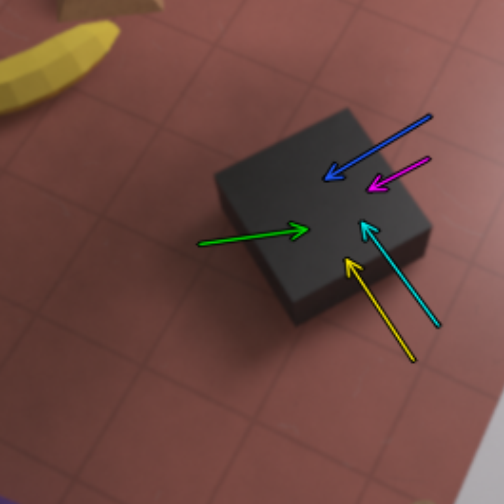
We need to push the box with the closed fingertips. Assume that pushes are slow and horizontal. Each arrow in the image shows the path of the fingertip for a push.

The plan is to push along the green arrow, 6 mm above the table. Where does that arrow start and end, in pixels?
From [199, 244] to [306, 229]

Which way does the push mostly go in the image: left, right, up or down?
right

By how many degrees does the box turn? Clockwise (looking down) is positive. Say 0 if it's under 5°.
0
